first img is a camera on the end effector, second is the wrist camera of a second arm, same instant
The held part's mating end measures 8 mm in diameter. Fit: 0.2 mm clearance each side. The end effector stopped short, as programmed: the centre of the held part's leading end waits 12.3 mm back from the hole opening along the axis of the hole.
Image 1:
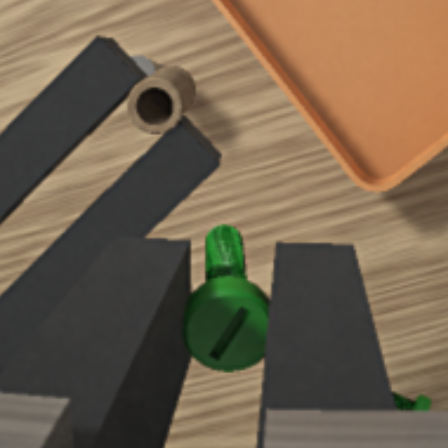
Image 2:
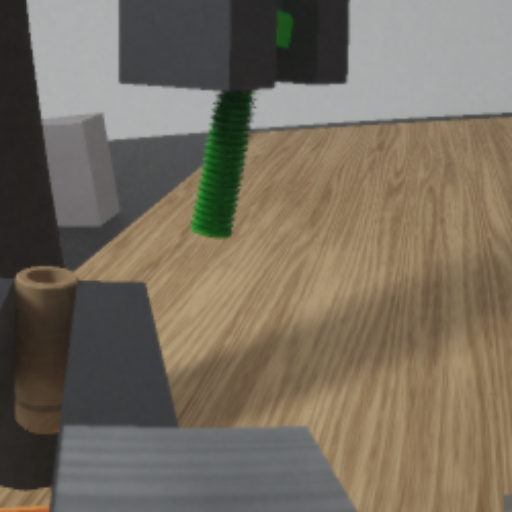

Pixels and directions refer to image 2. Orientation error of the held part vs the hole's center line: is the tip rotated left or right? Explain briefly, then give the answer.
Tip at (210, 232)
20 mm back along its center line: (231, 124)
If it were straight, that would be at (219, 123)
The difference has a component of 11.3 px right
At about 5.59 px/mm, that's 11.3 / 5.59 = 2.0 mm
Its tail end leans asin(2.0 / 20) = 6° that way, so its tip points left
Answer: Left
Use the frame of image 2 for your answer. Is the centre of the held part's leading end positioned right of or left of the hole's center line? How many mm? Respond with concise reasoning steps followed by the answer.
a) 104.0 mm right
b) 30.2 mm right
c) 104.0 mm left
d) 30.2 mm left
Tip at (210, 232), hole at (47, 276)
Gap along the axis ≈ 12.3 mm
Pushed straight in, it lands at (204, 295)
Its miss has a component of 158.4 px right
Scale that way ≈ 5.25 px/mm
Offset = 158.4 / 5.25 = 30.2 mm
Answer: b
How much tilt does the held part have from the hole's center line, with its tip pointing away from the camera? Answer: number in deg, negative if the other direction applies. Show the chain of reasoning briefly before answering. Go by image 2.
Tip at (210, 232)
20 mm back along its center line: (231, 124)
If it were straight, that would be at (219, 123)
The difference has a component of 0.1 px away from the camera
At about 0.97 px/mm, that's 0.1 / 0.97 = 0.1 mm
Its tail end leans asin(0.1 / 20) = 0° that way
Answer: 0
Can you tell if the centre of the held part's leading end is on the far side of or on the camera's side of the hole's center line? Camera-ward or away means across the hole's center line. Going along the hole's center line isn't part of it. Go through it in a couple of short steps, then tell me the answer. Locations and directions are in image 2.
Tip at (210, 232), hole at (47, 276)
Gap along the axis ≈ 12.3 mm
Pushed straight in, it lands at (204, 295)
Its miss has a component of 9.6 px towards the camera
Scale that way ≈ 1.82 px/mm
Offset = 9.6 / 1.82 = 5.3 mm
Answer: Camera's side
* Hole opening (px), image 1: (154, 106)
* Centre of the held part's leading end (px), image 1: (224, 241)
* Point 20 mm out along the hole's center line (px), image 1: (140, 120)
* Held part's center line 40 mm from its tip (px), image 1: (229, 331)
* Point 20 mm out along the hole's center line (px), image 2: (50, 175)
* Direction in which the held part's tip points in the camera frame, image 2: [-0.15, 0.96, 0.23]
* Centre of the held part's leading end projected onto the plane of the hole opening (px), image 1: (226, 225)
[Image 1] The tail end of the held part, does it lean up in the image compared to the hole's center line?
No
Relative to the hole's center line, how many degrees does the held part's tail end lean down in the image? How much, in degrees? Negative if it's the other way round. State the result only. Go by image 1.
4
